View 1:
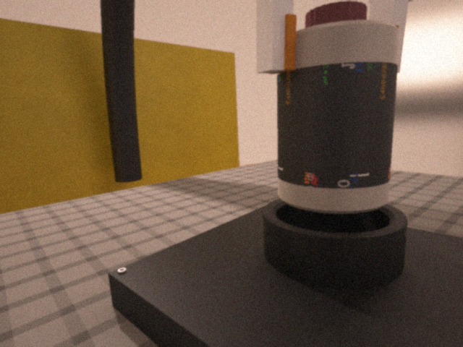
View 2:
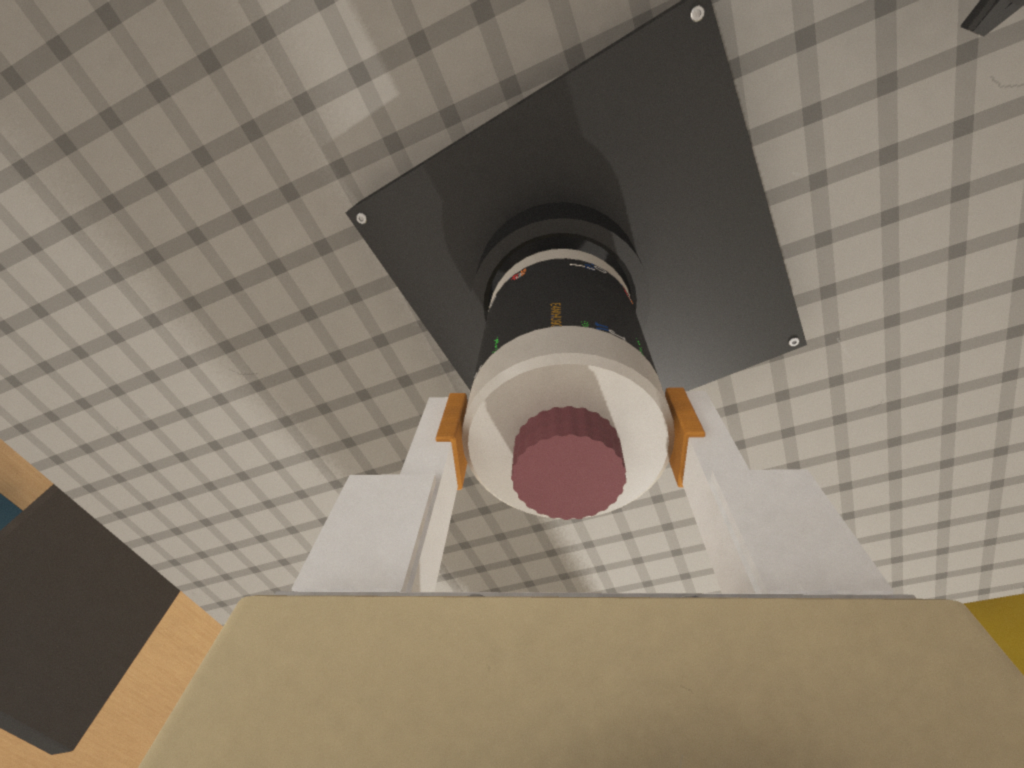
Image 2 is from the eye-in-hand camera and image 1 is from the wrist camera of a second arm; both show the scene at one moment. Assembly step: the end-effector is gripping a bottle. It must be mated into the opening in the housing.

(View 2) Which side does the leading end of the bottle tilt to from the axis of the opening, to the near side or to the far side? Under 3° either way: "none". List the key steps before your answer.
If it were straight, the bottle would be seen about 26° from end-on
It's seen about 25° from end-on
Its rear end leans 26 - 25 = 1° to the near side, so its leading end points to the far side
Answer: none

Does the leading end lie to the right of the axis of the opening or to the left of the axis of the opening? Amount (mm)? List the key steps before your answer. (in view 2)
Leading end at (559, 316), opening at (559, 309)
Gap along the axis ≈ 7.8 mm
Pushed straight in, it lands at (559, 308)
Its miss has a component of 0.0 px right
Scale that way ≈ 2.34 px/mm
Offset = 0.0 / 2.34 = 0.0 mm
Answer: 0.0 mm

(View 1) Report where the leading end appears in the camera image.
(329, 197)

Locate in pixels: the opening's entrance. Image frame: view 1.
(329, 210)

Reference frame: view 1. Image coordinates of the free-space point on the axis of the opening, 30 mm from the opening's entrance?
(330, 159)

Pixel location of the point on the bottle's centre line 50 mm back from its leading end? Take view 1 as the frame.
(332, 108)

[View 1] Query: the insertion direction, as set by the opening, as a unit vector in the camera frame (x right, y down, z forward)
[0.05, 0.98, 0.19]

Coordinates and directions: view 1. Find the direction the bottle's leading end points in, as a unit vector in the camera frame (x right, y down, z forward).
[0.04, 0.98, 0.19]

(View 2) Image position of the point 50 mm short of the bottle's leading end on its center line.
(563, 380)

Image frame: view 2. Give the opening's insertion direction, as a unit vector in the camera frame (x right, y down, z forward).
[0.05, -0.54, 0.84]

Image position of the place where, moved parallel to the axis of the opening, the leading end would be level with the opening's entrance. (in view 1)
(329, 210)
